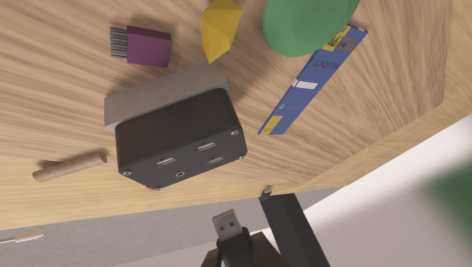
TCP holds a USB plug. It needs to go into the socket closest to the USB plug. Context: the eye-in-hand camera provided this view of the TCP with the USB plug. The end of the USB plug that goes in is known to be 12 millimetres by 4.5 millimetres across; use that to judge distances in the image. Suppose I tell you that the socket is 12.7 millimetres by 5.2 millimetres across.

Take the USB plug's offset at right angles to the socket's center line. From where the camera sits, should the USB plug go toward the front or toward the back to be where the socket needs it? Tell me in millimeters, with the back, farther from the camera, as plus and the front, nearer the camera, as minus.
+3.9 mm
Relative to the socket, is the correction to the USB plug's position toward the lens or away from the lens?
Away from the lens
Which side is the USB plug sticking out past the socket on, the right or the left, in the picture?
left
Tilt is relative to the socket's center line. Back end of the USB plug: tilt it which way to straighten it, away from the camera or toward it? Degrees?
Toward the camera, 30°
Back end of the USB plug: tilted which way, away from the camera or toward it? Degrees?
Away from the camera, 30°
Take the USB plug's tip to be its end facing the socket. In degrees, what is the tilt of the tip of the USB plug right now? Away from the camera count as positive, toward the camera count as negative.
-30°
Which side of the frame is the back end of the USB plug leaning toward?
Right
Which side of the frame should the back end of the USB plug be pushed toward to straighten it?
Left
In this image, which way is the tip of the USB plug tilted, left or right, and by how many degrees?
Left, 6 degrees
